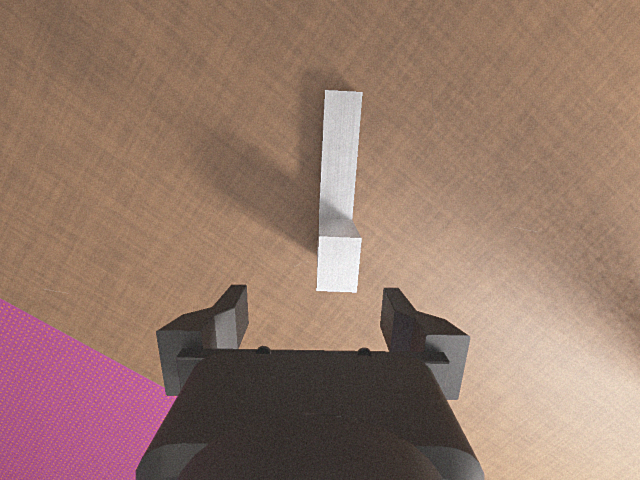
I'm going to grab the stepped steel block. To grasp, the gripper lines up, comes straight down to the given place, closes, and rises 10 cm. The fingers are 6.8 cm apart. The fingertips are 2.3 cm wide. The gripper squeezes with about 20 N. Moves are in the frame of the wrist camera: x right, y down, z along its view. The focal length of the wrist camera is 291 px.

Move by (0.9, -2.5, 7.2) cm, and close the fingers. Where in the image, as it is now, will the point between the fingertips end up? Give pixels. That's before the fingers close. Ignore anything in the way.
(328, 251)

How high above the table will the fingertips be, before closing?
3.3 cm

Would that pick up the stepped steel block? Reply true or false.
true

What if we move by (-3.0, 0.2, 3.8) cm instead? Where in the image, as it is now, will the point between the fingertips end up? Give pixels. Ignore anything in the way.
(269, 295)

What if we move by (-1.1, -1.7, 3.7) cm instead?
(298, 265)

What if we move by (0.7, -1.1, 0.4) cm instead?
(328, 282)

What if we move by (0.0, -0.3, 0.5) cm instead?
(315, 299)
